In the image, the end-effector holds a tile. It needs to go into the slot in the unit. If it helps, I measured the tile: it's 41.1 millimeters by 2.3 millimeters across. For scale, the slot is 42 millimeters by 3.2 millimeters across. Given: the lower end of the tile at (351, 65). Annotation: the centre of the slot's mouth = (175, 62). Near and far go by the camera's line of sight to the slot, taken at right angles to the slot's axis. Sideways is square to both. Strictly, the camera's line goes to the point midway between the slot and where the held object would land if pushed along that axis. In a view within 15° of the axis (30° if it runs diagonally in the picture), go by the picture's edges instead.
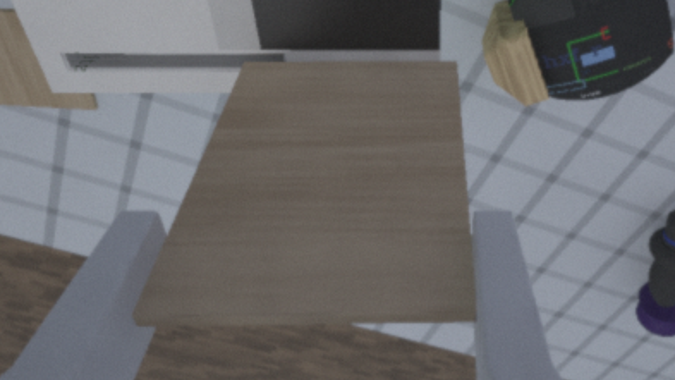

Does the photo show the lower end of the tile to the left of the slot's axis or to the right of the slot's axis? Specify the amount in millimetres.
30.6 mm right
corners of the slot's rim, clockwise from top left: (63, 55), (283, 55), (285, 69), (69, 69)
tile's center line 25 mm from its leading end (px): (336, 149)
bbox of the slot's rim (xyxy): [63, 55, 285, 69]
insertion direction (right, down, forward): [-0.01, -0.60, 0.80]
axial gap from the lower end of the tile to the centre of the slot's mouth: 0.4 mm
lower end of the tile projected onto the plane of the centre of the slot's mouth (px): (351, 64)
